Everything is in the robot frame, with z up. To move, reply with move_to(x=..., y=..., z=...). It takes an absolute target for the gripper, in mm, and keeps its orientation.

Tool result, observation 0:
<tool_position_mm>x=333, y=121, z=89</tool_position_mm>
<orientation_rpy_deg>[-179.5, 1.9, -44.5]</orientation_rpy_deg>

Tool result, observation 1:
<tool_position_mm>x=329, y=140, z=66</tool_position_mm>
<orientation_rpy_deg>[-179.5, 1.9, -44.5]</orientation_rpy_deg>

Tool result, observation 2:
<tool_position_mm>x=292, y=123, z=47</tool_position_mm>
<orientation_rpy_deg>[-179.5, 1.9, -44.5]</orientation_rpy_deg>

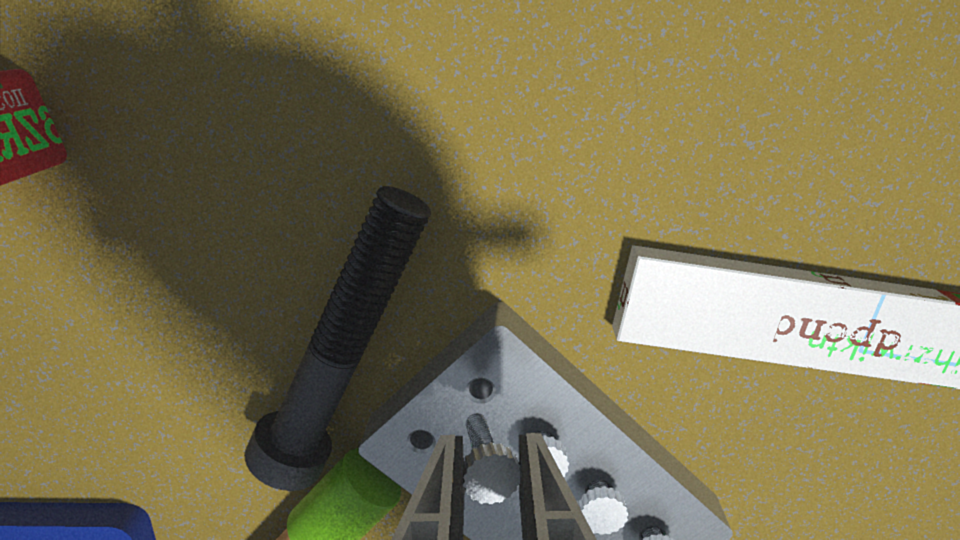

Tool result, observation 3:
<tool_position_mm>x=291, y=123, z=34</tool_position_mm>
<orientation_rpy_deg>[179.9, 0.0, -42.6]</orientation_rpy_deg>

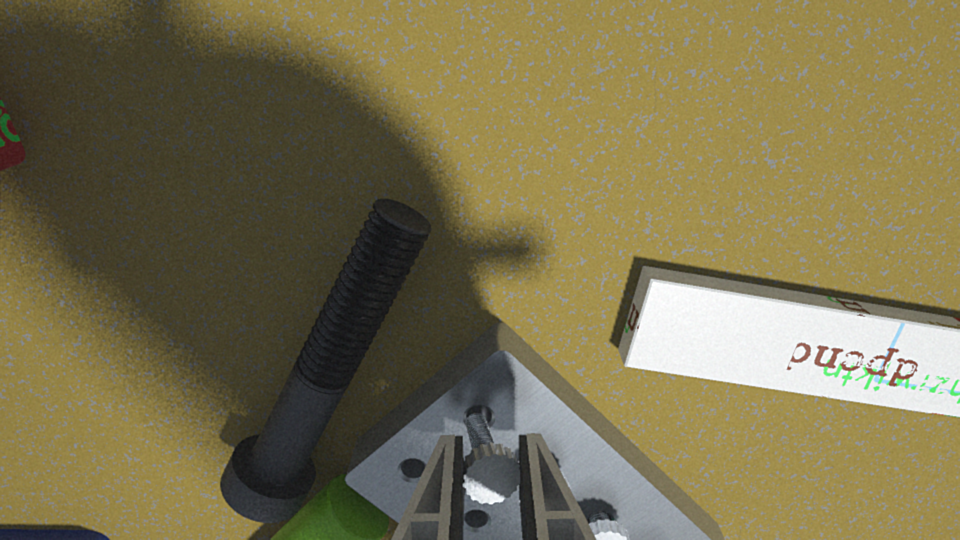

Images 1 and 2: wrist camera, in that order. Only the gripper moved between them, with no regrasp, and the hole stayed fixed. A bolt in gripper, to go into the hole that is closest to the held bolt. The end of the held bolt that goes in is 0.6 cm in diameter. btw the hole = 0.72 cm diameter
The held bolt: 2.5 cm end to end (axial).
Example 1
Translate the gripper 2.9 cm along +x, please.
move_to(x=320, y=123, z=34)
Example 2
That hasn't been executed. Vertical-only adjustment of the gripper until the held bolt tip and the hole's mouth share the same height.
move_to(x=291, y=123, z=33)
